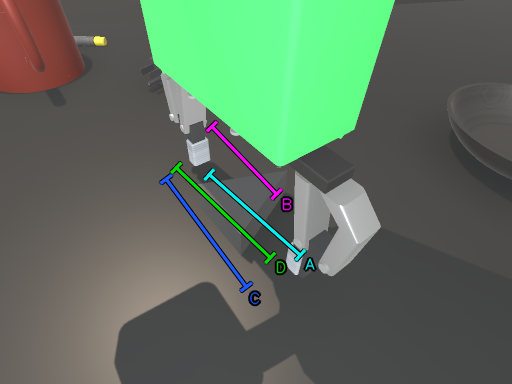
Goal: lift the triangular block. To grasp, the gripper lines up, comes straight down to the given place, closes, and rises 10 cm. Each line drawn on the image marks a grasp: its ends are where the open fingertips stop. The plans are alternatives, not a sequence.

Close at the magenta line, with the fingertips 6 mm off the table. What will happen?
A finger hits the triangular block on the way in.

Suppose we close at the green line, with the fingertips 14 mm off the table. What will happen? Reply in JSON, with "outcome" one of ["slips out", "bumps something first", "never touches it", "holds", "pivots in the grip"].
{"outcome": "holds"}
